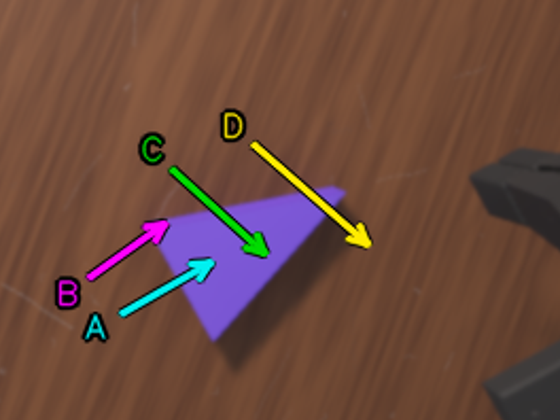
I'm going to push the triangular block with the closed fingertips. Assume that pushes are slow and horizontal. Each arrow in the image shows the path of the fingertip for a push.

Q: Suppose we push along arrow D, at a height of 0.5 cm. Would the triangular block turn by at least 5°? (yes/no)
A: yes
